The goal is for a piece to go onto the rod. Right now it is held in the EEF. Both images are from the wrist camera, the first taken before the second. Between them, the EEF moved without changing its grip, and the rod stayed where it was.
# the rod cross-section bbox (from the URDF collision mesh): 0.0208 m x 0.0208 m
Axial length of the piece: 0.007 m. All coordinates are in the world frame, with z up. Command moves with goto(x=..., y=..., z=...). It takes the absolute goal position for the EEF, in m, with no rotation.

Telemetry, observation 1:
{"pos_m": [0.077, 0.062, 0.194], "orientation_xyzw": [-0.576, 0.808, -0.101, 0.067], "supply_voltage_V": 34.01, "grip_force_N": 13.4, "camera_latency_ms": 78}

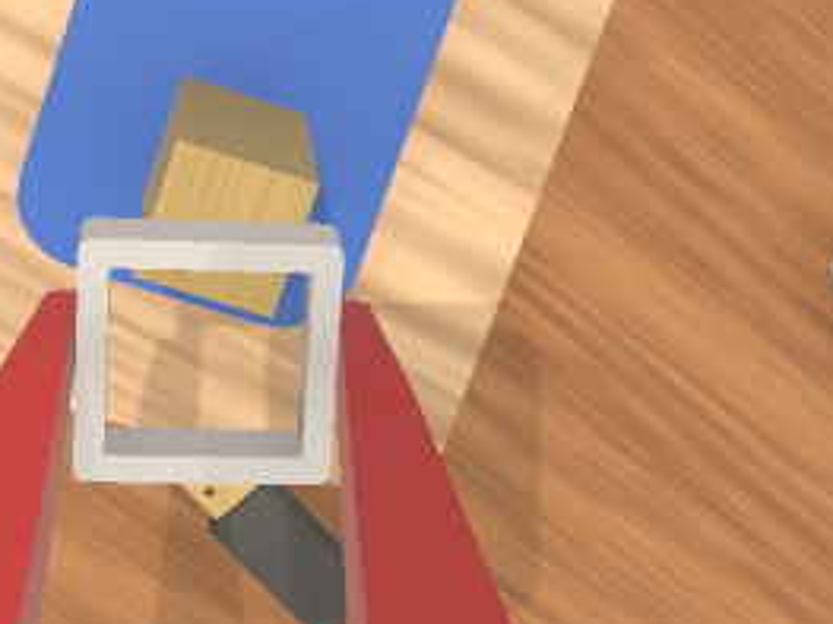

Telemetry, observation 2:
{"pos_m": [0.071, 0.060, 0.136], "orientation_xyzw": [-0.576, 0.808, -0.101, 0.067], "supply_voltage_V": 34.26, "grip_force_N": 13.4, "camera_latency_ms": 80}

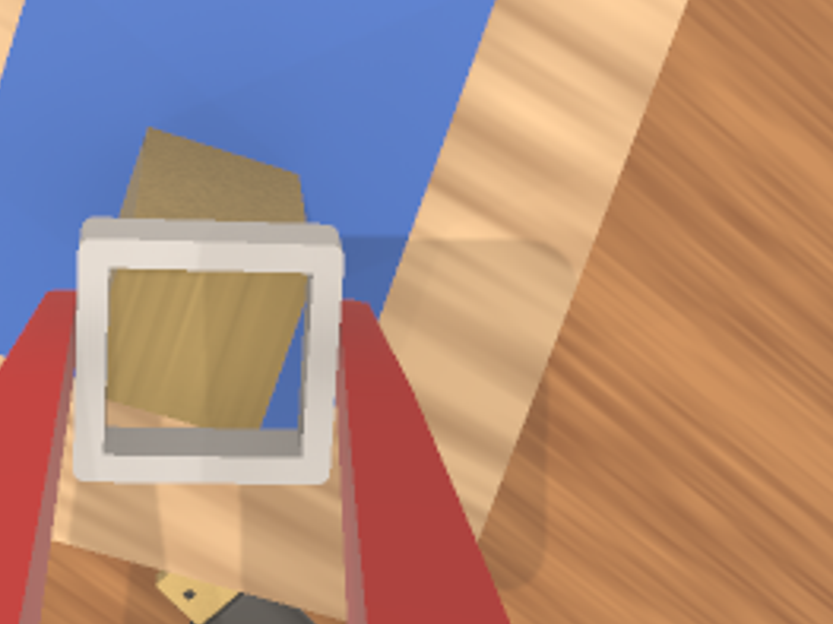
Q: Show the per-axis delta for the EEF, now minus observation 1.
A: [-0.006, -0.002, -0.058]
